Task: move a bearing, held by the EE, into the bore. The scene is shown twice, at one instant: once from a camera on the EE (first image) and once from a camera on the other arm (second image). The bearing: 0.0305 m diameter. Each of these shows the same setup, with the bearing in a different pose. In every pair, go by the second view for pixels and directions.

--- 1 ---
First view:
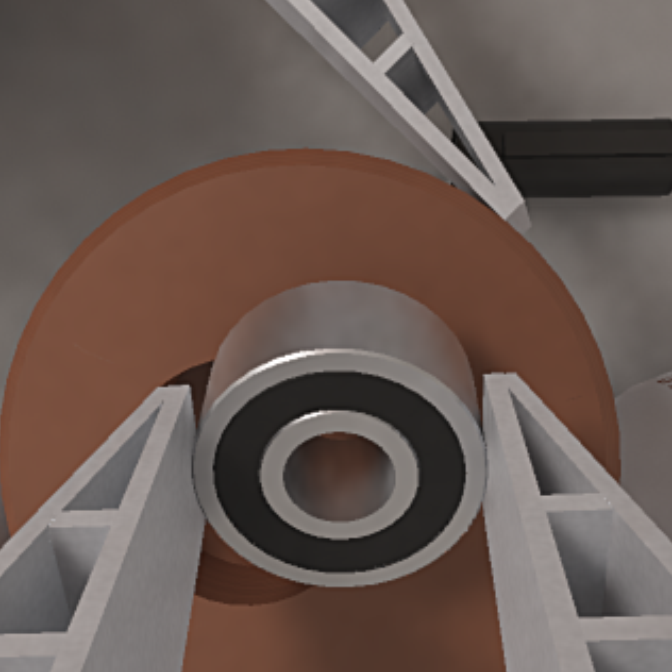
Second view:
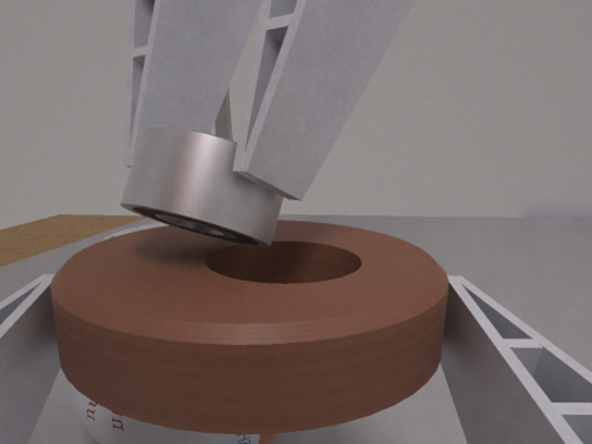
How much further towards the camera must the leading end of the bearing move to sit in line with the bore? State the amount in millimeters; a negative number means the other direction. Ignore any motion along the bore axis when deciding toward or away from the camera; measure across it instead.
+1.8
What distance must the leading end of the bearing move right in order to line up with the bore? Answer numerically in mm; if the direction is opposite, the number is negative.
+17.2
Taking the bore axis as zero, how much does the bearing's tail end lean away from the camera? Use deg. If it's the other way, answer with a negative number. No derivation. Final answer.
+19
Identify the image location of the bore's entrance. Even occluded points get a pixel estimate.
[283, 259]
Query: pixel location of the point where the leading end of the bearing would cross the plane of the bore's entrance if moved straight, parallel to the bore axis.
[197, 258]
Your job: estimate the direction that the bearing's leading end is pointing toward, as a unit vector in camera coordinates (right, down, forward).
[-0.26, 0.96, -0.06]

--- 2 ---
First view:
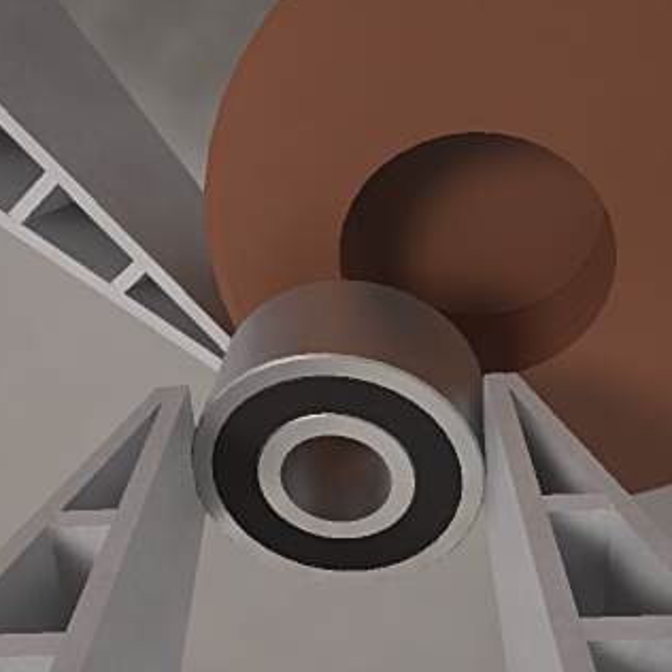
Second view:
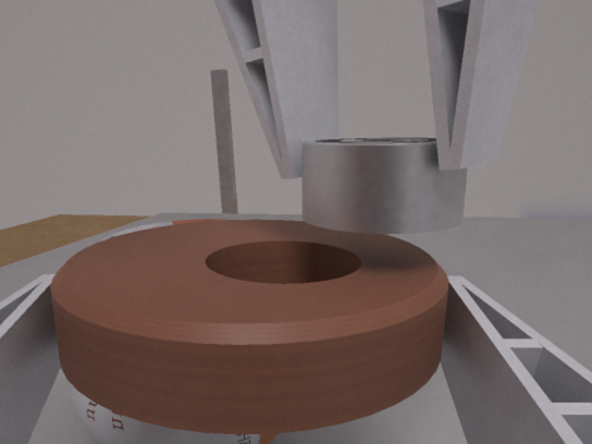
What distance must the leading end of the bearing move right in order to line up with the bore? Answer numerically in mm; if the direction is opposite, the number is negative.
-18.8
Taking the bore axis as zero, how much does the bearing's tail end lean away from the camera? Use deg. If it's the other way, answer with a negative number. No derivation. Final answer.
+1
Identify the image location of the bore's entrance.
[283, 259]
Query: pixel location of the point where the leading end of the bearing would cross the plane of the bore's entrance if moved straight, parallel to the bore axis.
[377, 258]
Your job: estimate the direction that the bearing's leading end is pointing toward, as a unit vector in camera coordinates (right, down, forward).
[0.02, 0.97, 0.26]
